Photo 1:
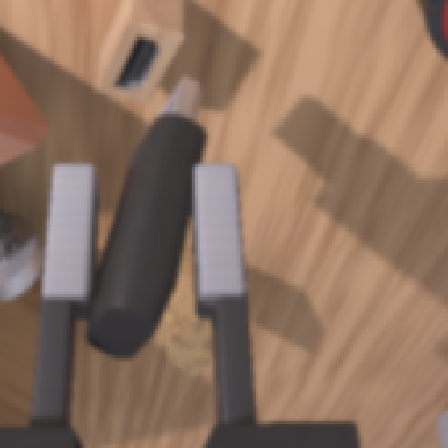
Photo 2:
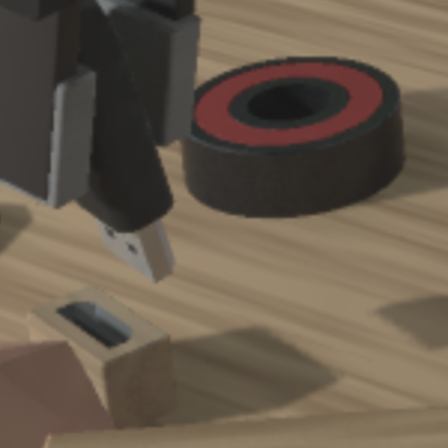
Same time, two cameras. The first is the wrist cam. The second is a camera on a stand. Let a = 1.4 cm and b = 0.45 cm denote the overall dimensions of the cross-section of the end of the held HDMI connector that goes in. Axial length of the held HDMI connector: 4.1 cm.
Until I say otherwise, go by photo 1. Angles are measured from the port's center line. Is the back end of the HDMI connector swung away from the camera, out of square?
No
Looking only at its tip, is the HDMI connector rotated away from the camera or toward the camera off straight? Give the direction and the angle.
Away from the camera, 4°
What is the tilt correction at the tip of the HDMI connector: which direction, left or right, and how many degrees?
Left, 10°
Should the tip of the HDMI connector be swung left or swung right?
It should be swung left.
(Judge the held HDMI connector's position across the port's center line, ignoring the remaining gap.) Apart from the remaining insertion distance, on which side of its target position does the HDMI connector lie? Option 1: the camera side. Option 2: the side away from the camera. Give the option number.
2
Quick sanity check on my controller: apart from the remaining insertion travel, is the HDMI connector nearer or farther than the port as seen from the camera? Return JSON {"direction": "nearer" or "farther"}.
{"direction": "farther"}
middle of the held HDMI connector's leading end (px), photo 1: (180, 104)
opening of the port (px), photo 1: (138, 65)
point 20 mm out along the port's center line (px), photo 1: (130, 160)
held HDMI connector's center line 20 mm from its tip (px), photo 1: (155, 198)
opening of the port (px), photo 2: (97, 322)
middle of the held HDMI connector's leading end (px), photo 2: (143, 257)
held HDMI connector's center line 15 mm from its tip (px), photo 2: (113, 167)
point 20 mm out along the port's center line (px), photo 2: (80, 189)
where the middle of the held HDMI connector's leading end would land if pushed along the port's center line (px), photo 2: (148, 299)
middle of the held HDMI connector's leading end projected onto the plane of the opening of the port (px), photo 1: (180, 76)
